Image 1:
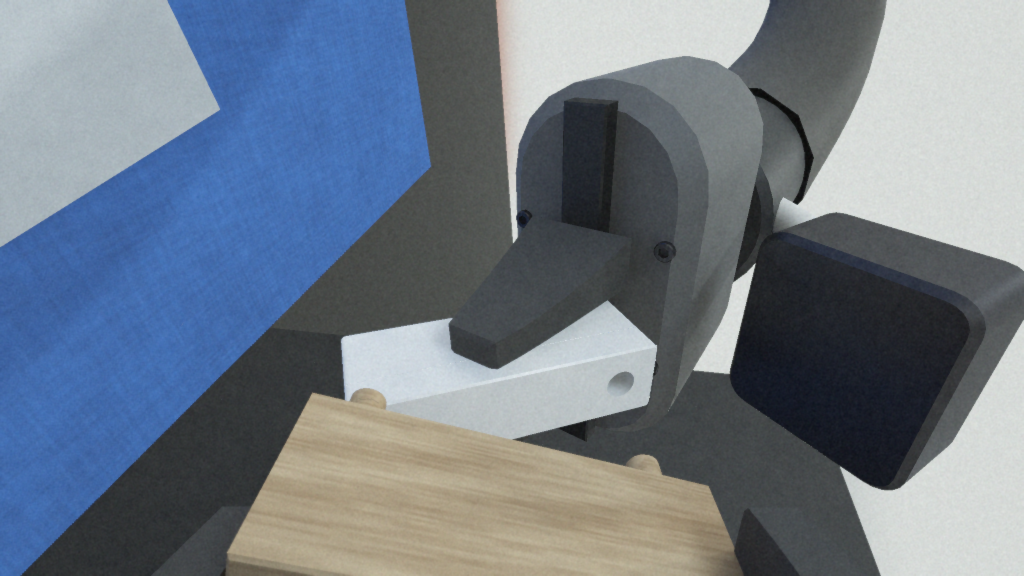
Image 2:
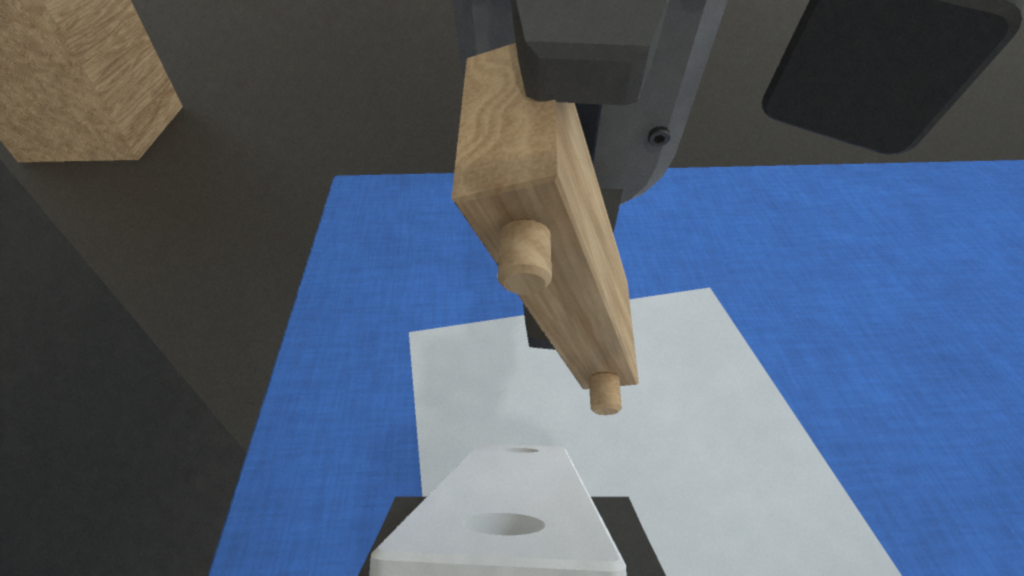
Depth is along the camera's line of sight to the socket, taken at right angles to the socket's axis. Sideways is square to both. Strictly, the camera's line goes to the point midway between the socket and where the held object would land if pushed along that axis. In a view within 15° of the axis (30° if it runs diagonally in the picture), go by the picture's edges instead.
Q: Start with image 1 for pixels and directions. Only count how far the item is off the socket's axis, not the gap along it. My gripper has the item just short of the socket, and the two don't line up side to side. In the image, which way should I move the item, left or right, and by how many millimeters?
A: Right, 2.8 mm
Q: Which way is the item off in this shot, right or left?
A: It's off to the left.
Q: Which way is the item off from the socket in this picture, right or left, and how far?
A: Left, 2.8 mm
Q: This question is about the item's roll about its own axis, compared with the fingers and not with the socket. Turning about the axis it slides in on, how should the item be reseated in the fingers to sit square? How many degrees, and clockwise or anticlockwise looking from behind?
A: 18 degrees anticlockwise
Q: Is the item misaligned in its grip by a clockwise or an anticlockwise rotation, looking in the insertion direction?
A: Clockwise
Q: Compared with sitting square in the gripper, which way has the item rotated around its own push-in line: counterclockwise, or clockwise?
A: It has rotated clockwise, by 18 degrees.
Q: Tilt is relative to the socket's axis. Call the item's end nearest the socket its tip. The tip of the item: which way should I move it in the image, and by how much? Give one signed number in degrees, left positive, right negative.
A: 18°
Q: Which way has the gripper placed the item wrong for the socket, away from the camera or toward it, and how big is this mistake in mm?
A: Toward the camera, 9.4 mm.
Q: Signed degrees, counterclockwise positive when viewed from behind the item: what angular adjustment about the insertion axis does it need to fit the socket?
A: +18
